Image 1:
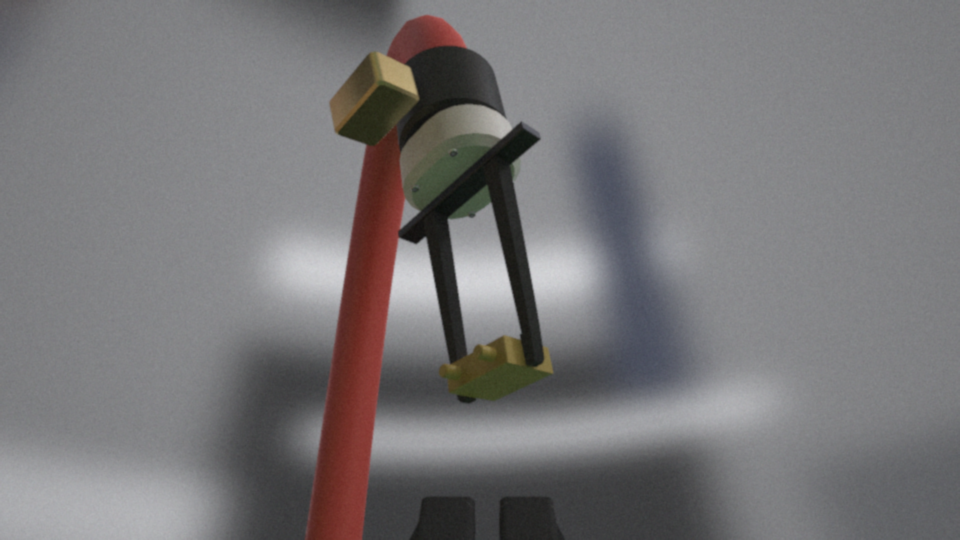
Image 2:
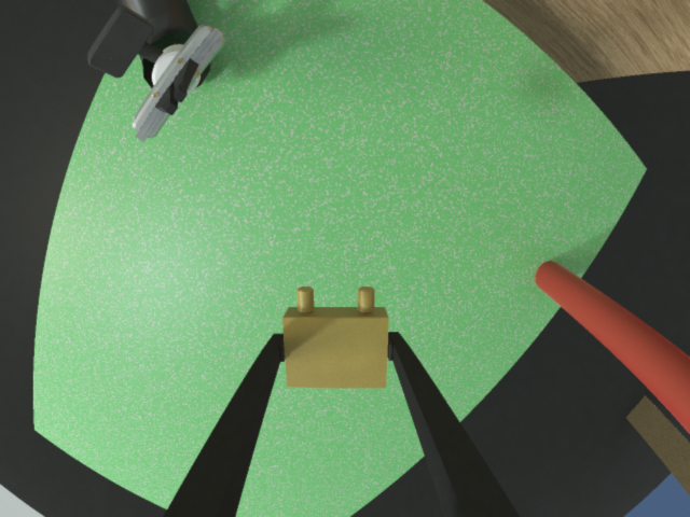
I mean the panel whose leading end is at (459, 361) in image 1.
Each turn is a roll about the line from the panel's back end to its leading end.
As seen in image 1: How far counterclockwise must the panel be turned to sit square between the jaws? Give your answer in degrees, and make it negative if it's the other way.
3

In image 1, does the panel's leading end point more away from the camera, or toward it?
Toward

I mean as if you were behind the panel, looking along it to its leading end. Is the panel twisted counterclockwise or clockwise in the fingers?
Counterclockwise
